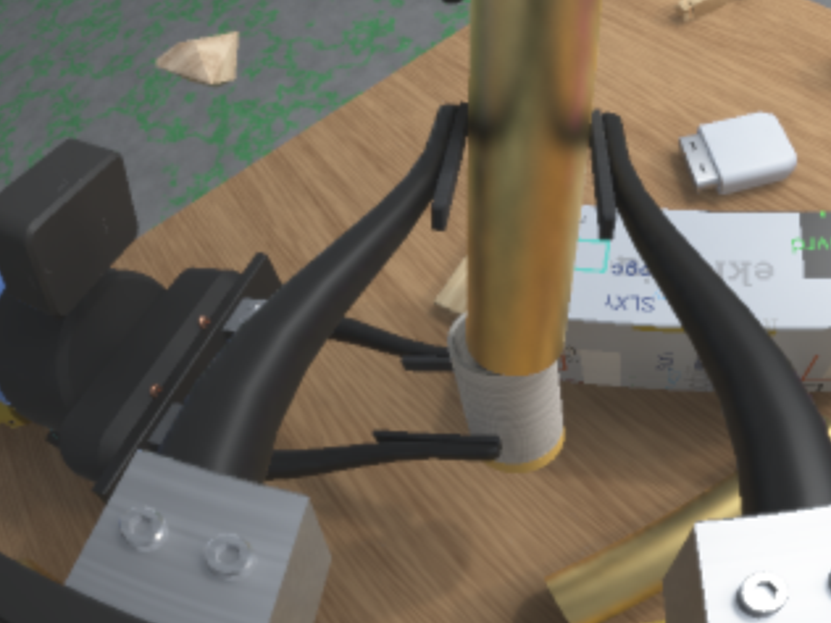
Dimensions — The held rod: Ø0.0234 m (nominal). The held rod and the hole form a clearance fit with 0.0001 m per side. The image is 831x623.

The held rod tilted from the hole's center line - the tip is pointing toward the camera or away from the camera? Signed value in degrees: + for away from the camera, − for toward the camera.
1
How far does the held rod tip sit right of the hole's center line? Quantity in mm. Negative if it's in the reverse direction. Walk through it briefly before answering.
Tip at (515, 340), hole at (500, 335)
Gap along the axis ≈ 2.3 mm
Pushed straight in, it lands at (516, 346)
Its miss has a component of 13.8 px right
Scale that way ≈ 4.13 px/mm
Offset = 13.8 / 4.13 = 3.3 mm
Answer: 3.3
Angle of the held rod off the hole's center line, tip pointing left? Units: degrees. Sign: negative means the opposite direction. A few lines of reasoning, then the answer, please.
Tip at (515, 340)
50 mm back along its center line: (526, 168)
If it were straight, that would be at (489, 169)
The difference has a component of 36.5 px right
At about 5.06 px/mm, that's 36.5 / 5.06 = 7.2 mm
Its tail end leans asin(7.2 / 50) = 8° that way, so its tip points left
Answer: 8
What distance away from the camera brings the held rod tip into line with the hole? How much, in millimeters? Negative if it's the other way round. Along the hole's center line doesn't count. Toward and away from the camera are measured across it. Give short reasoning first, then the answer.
Tip at (515, 340), hole at (500, 335)
Gap along the axis ≈ 2.3 mm
Pushed straight in, it lands at (516, 346)
Its miss has a component of 12.6 px toward the camera
Scale that way ≈ 2.89 px/mm
Offset = 12.6 / 2.89 = 4.4 mm
Answer: 4.4
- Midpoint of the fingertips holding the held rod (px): (529, 116)
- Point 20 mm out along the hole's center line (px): (490, 277)
